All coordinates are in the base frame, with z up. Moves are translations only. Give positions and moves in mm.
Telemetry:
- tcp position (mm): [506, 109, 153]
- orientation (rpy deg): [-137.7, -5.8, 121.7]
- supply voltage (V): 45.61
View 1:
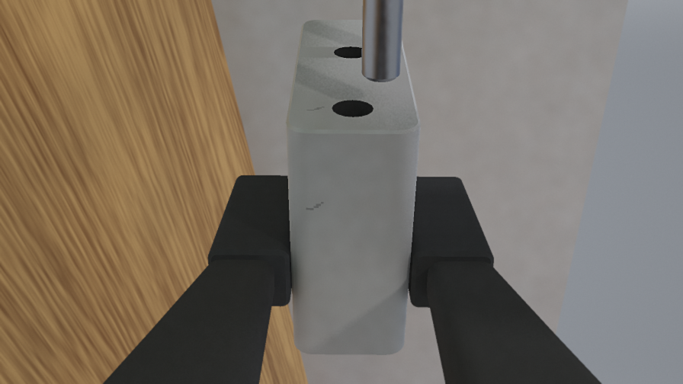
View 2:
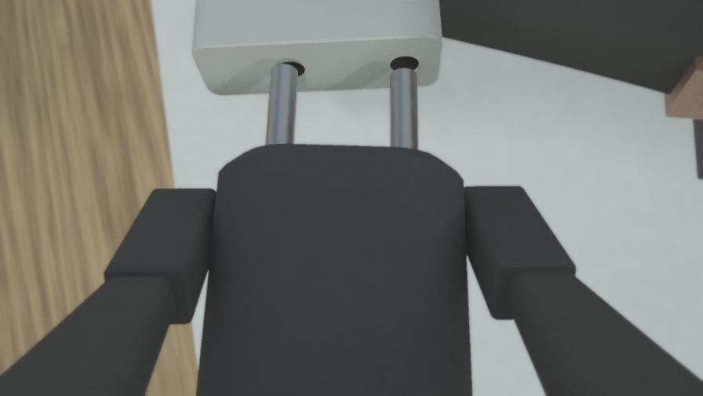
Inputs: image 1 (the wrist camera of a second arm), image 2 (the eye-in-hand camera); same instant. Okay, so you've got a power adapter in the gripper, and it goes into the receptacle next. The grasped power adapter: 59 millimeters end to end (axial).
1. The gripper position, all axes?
[506, 109, 153]

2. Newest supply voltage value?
45.61 V
